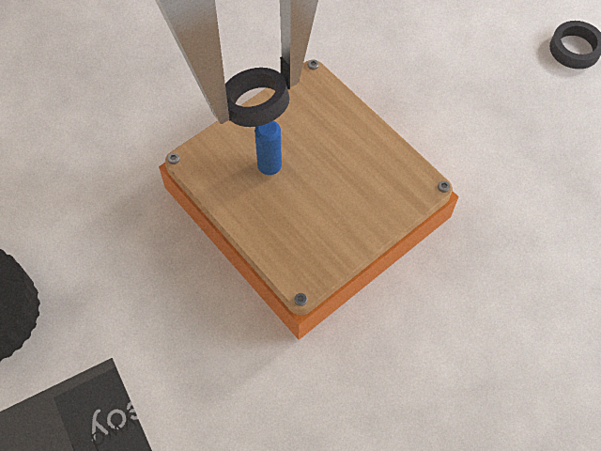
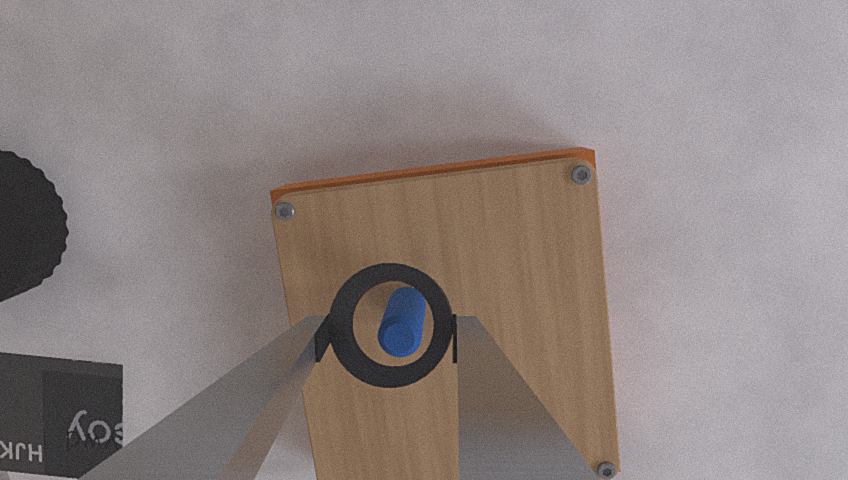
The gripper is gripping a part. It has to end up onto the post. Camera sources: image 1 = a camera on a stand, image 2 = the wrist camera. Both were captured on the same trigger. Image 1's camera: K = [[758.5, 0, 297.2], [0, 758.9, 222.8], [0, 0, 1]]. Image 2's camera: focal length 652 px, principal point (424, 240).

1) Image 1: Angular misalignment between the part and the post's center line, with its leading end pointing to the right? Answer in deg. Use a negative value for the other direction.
11
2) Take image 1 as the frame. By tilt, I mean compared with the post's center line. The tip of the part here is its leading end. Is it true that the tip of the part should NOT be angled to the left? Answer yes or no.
no
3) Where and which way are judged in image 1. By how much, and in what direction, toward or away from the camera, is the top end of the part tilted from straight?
12° away from the camera
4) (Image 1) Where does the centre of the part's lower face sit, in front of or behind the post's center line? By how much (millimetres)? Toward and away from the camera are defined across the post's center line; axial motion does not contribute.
behind, 7 mm
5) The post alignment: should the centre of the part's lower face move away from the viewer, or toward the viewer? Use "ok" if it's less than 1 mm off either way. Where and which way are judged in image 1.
toward
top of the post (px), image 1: (267, 128)
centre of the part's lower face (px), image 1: (257, 103)
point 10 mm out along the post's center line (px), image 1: (266, 116)
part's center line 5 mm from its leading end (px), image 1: (255, 96)
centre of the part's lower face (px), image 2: (394, 323)
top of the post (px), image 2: (399, 338)
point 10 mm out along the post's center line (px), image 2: (396, 350)
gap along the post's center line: 11 mm
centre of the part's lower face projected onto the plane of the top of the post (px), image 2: (397, 311)
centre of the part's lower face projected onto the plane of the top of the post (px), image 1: (258, 117)
